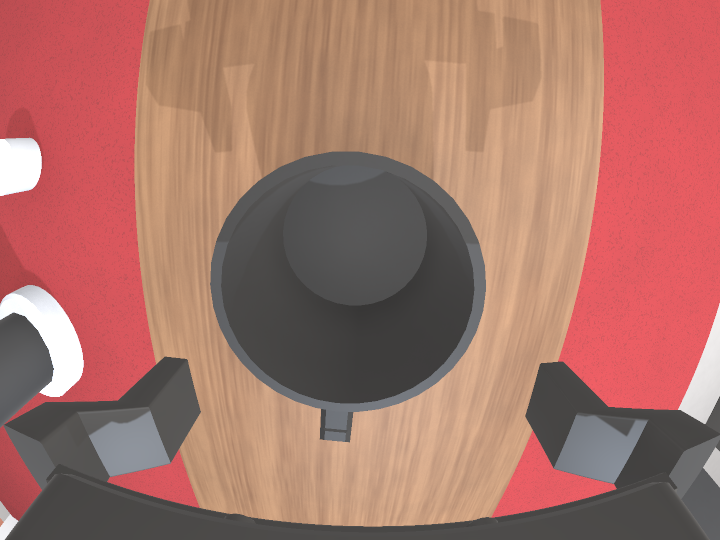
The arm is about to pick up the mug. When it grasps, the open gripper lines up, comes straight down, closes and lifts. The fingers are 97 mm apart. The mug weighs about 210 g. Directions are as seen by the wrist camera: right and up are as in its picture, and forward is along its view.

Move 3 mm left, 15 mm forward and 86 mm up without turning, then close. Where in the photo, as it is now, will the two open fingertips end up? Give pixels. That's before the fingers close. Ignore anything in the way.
[210, 115] and [499, 115]

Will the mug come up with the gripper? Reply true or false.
false
